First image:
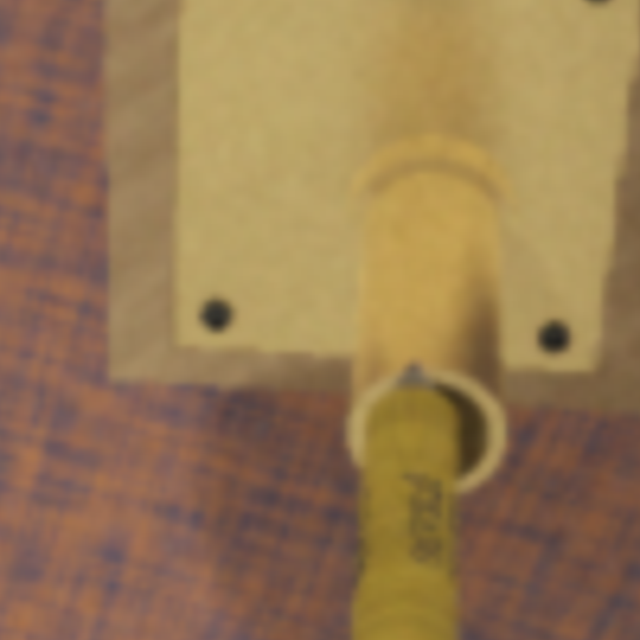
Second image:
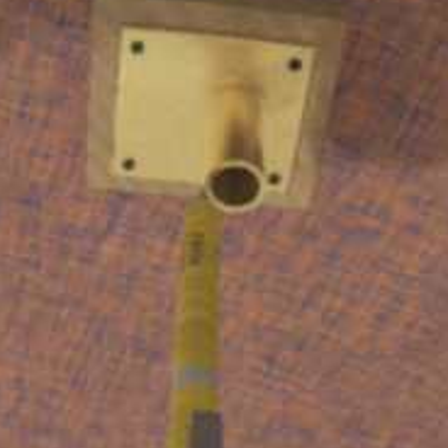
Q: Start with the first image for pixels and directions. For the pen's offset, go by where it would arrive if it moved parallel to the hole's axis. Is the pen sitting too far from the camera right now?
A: No
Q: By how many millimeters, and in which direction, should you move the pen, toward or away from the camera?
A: 8.0 mm away from the camera
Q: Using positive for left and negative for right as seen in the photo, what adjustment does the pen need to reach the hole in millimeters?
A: -1.5 mm
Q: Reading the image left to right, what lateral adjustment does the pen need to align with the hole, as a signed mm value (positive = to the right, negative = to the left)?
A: +1.5 mm
